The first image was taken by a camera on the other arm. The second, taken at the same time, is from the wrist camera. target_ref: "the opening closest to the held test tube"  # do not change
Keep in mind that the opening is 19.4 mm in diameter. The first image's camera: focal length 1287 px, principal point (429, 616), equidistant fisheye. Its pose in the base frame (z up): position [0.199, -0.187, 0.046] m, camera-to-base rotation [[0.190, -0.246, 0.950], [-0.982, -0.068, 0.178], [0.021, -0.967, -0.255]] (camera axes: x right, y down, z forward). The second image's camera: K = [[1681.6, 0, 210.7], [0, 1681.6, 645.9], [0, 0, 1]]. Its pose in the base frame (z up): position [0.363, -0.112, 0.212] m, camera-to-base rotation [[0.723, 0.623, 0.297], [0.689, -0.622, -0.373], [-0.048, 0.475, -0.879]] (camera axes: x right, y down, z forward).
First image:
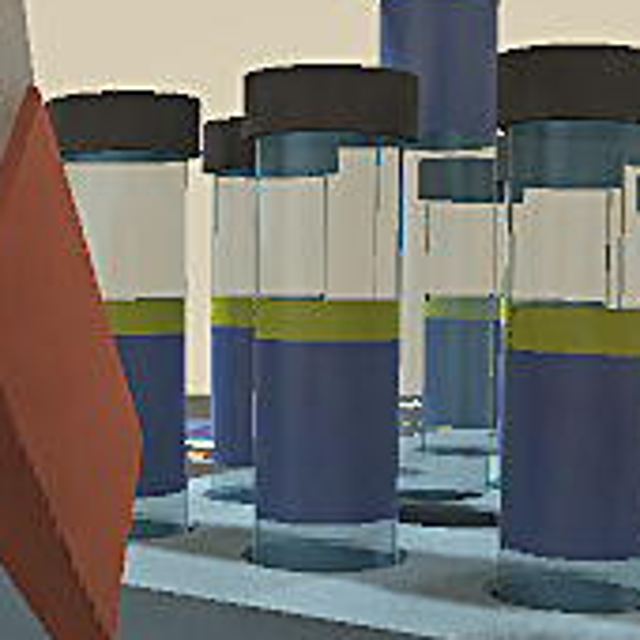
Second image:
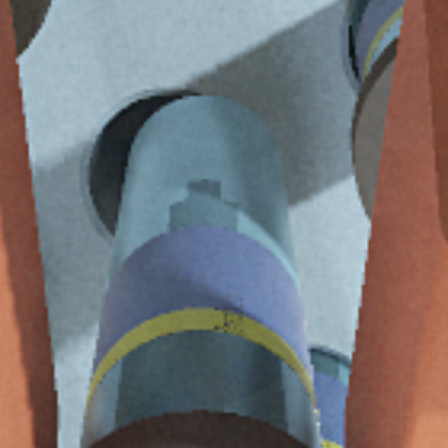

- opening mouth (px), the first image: (453, 514)
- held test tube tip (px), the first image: (429, 494)
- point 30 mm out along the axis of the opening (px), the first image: (458, 311)
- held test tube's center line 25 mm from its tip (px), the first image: (433, 326)
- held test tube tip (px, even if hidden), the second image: (204, 172)
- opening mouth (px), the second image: (169, 180)
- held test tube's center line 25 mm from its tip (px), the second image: (203, 235)
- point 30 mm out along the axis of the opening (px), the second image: (148, 249)
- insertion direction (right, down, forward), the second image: [0.05, -0.47, 0.88]
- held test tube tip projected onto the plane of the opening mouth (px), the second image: (205, 167)
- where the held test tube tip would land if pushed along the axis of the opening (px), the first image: (429, 511)

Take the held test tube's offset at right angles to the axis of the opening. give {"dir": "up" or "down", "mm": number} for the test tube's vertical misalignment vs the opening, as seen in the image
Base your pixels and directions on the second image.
{"dir": "up", "mm": 1.6}

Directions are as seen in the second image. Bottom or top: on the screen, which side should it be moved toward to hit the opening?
bottom

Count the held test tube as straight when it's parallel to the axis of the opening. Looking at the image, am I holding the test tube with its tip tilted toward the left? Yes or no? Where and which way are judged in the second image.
Yes

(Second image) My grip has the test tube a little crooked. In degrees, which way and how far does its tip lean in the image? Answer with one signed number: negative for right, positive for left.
3°

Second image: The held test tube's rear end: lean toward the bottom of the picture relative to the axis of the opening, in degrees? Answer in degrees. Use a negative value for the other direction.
2

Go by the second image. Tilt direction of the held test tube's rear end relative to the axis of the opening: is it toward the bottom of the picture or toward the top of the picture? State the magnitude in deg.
2° down
